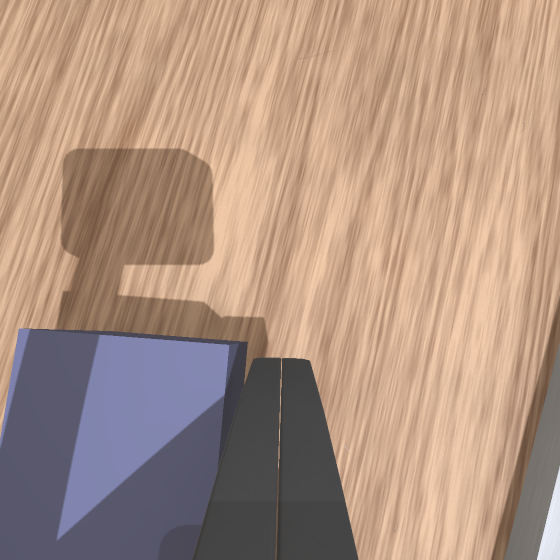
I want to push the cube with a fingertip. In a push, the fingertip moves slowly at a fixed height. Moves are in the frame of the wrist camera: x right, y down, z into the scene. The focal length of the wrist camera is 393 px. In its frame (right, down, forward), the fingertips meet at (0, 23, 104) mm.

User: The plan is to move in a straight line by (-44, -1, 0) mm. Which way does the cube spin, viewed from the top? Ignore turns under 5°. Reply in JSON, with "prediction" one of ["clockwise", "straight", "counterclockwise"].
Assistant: {"prediction": "counterclockwise"}
